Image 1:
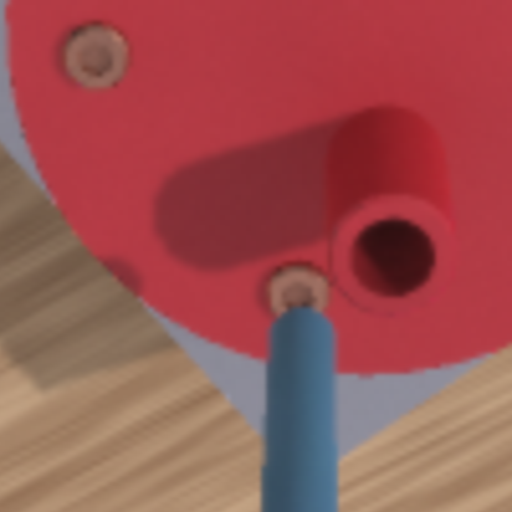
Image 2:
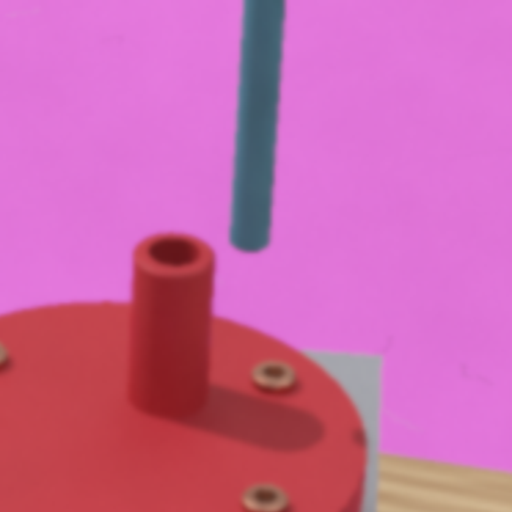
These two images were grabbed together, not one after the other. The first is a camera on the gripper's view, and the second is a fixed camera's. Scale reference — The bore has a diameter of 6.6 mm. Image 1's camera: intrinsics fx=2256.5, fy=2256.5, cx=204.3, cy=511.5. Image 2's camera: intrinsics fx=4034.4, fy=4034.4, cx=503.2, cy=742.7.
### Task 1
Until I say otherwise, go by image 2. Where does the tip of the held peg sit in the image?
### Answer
x=249, y=244
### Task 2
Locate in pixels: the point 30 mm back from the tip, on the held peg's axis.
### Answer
x=263, y=25
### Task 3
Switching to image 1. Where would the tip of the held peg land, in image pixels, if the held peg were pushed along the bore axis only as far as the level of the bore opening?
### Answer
x=302, y=325
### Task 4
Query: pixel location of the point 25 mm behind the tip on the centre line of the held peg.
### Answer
x=299, y=487
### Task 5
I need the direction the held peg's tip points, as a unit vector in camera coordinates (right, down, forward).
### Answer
[0.04, -0.49, 0.87]
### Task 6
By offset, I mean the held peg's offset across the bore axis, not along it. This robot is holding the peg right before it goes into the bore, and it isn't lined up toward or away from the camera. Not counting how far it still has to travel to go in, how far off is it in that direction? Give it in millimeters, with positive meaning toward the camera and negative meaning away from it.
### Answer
-5 mm
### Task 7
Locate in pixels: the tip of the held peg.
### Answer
x=301, y=335
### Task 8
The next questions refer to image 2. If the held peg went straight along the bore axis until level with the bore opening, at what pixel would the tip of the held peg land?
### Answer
x=248, y=256
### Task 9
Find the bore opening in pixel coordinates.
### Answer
x=174, y=252
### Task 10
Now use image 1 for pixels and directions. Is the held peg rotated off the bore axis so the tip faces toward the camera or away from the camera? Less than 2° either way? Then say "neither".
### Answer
neither
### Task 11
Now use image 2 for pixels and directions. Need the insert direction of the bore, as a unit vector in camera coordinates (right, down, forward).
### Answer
[-0.09, 0.78, 0.62]
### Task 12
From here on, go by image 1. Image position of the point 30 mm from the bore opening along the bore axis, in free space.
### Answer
x=405, y=434
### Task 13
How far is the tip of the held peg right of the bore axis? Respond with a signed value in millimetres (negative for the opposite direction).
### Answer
-7
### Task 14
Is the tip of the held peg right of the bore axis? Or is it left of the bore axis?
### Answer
Left
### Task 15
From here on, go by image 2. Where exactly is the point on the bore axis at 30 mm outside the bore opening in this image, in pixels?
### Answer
x=185, y=34
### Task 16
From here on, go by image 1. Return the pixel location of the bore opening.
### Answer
x=392, y=258
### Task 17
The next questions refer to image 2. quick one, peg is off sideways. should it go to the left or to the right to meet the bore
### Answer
to the left
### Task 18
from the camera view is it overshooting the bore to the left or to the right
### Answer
to the right
